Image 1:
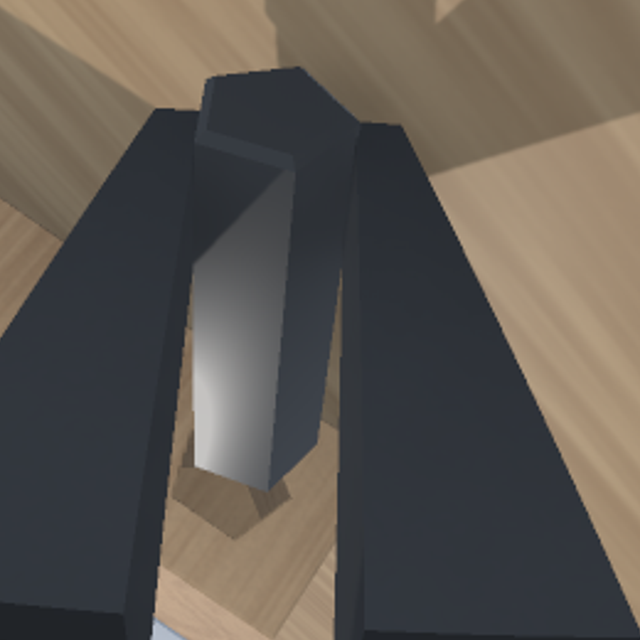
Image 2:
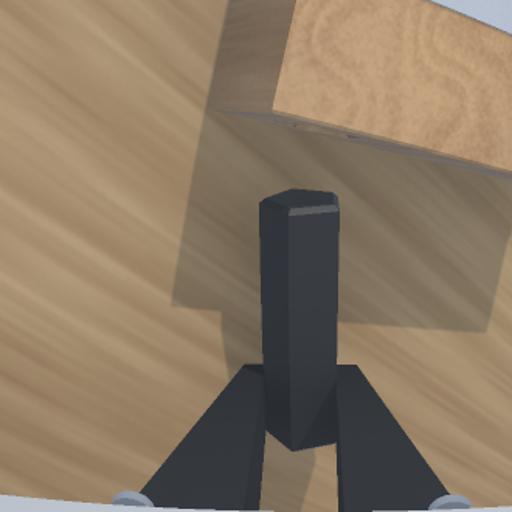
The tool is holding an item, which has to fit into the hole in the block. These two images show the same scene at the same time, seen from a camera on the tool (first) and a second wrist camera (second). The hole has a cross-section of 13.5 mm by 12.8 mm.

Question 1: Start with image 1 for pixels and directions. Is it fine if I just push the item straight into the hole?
No. Swing the item's back end 10 deg right and 15 deg down in the image, pivoting on its leading end. Turn it 8 deg clockwise, as seen from its back end. Then push it straight in.
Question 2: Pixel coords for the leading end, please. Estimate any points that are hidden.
(251, 442)
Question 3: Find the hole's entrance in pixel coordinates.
(231, 477)
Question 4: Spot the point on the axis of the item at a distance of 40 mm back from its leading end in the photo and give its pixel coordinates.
(270, 141)
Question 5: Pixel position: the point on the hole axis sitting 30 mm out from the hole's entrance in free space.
(298, 370)
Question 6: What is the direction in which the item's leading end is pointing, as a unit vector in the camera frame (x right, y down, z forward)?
[-0.05, 0.67, 0.74]
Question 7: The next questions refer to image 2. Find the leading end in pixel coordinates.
(303, 198)
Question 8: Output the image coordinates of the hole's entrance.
(316, 129)
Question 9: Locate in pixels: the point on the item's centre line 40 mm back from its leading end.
(303, 418)
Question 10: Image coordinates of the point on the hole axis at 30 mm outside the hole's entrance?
(277, 319)
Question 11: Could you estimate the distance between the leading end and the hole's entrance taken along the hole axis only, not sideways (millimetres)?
10.7 mm
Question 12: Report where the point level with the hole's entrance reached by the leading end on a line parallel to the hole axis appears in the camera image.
(317, 129)
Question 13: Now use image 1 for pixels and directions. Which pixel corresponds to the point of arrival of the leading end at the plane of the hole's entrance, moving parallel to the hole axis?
(230, 475)
